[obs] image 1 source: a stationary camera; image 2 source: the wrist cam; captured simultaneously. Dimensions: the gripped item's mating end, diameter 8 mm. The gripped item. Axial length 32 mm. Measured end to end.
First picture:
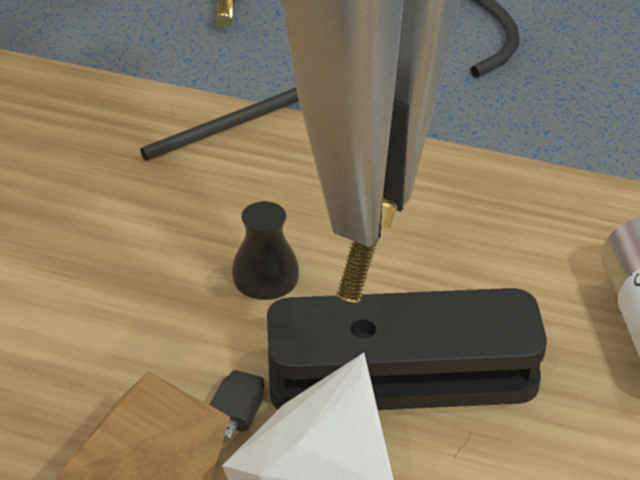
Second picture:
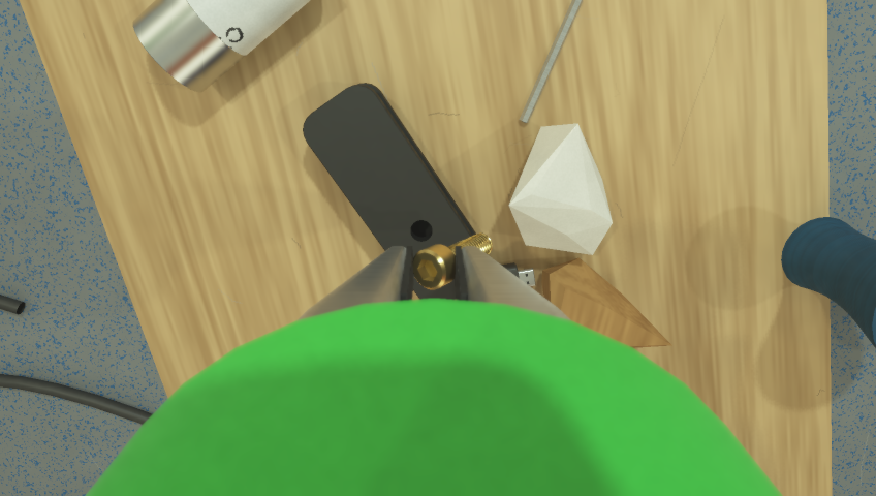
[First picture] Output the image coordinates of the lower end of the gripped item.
[347, 298]

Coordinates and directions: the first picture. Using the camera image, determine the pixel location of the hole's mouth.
[363, 328]

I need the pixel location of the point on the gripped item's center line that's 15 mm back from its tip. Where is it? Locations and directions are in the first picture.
[361, 252]

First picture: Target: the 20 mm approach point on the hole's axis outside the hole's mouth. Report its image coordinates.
[364, 285]

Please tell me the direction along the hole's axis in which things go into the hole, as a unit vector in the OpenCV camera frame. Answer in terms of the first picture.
[0.00, 0.74, 0.67]

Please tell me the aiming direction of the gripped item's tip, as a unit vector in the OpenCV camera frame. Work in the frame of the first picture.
[-0.28, 0.94, 0.19]

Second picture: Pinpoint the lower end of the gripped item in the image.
[482, 244]

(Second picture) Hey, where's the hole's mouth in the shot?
[421, 230]

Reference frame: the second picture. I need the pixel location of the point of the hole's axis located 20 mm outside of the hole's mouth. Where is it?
[420, 245]

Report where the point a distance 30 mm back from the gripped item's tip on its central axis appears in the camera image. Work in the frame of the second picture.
[431, 268]

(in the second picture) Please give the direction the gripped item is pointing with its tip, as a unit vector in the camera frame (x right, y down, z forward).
[0.57, -0.25, 0.78]

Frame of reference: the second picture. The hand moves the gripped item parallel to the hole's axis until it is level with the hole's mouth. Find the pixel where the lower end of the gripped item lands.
[475, 218]

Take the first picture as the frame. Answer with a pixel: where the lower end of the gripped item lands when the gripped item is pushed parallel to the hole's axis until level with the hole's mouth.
[345, 376]

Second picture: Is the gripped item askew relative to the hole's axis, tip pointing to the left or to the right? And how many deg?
Right, 35°

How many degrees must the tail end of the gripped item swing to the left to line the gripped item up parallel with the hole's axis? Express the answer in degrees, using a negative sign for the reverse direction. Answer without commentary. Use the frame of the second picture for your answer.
-35

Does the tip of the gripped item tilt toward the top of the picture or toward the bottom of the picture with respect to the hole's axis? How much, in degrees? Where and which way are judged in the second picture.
0°

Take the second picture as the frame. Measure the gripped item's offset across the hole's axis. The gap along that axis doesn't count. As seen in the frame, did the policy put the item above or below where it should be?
Above

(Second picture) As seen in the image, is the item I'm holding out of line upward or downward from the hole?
upward
